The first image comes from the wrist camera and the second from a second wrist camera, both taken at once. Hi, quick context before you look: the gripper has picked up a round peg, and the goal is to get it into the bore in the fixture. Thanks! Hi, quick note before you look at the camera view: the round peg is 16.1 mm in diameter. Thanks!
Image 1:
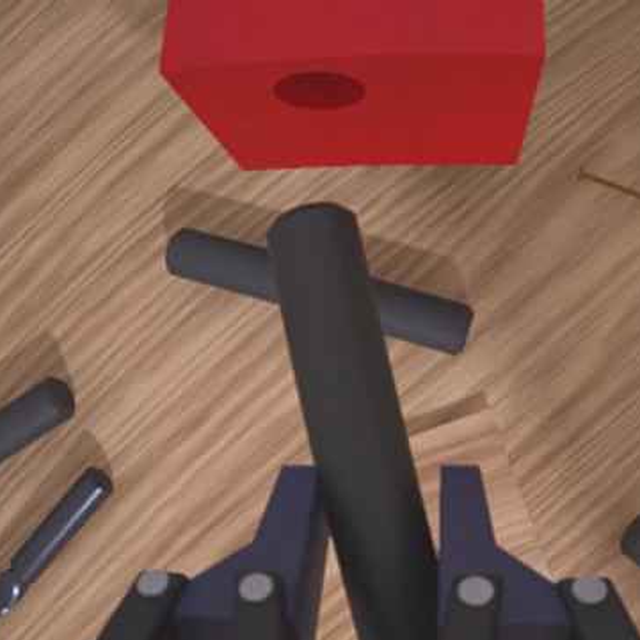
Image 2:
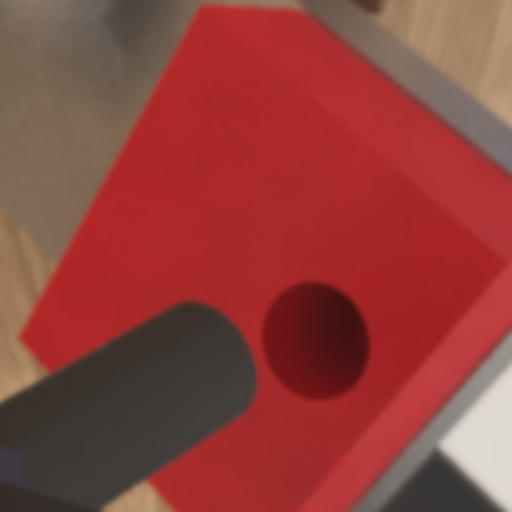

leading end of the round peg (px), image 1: [308, 216]
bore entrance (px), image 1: [319, 91]
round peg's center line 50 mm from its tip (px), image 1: [373, 502]
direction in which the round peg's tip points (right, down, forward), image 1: [-0.24, -0.97, 0.05]
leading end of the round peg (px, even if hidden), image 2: [214, 355]
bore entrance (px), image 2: [313, 341]
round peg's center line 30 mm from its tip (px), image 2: [44, 459]
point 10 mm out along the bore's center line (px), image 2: [274, 354]
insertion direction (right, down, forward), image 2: [0.70, -0.21, 0.69]
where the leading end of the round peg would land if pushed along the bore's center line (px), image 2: [309, 326]
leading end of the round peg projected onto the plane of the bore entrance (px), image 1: [314, 96]
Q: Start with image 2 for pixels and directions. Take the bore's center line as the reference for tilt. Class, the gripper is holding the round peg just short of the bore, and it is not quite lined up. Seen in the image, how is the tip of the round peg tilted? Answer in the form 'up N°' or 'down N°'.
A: up 10.4°
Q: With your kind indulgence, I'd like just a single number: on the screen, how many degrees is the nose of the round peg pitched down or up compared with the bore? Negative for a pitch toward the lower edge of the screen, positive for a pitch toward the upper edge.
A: +10.4°
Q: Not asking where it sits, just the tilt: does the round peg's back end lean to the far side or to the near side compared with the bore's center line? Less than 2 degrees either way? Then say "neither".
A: far side
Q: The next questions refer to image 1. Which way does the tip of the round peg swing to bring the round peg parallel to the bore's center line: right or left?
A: right
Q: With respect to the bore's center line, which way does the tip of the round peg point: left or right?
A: left
